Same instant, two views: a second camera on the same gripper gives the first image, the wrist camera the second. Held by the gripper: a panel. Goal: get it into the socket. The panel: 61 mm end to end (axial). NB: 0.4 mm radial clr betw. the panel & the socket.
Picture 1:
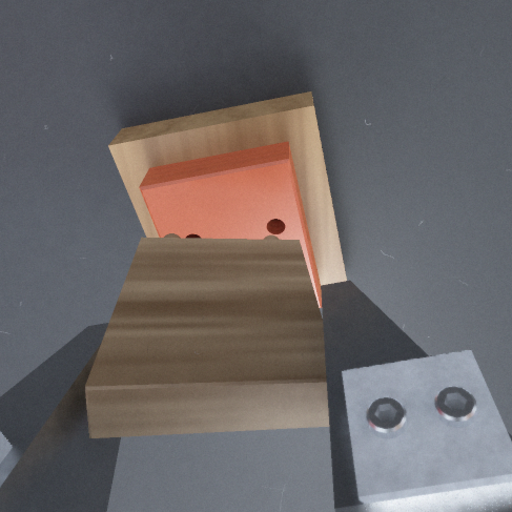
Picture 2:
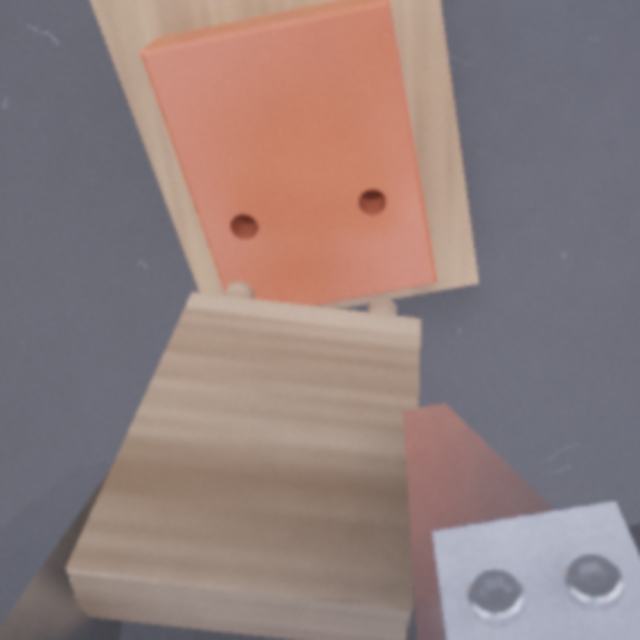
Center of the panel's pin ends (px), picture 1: (222,241)
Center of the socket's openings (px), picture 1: (234,234)
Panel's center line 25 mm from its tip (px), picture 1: (220,290)
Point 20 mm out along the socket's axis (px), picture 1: (228,272)
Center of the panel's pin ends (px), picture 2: (312,298)
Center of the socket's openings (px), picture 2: (308,214)
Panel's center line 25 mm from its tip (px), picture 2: (290,394)
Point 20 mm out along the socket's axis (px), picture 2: (302,259)
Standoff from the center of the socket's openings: 18 mm
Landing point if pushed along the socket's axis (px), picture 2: (316,255)
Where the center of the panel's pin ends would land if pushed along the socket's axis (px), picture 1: (228,209)
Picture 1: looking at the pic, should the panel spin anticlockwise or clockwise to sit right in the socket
anticlockwise
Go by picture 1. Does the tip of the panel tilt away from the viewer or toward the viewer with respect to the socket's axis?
Away
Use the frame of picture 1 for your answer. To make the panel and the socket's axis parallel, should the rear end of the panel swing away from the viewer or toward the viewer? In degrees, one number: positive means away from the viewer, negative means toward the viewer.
+8
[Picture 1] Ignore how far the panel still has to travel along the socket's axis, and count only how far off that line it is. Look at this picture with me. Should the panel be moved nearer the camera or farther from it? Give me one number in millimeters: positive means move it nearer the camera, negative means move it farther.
-9 mm
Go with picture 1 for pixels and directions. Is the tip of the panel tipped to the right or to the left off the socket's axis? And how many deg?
4° left
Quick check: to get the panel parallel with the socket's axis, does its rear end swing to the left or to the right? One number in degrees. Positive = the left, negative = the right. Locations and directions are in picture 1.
+4
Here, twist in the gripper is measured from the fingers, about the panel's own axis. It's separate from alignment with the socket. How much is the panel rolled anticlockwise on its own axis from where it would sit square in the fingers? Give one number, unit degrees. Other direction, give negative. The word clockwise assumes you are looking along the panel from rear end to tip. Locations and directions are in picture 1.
-16
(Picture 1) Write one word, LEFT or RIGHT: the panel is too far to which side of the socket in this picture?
LEFT
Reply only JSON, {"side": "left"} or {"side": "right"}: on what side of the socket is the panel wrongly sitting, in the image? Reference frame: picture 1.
{"side": "left"}
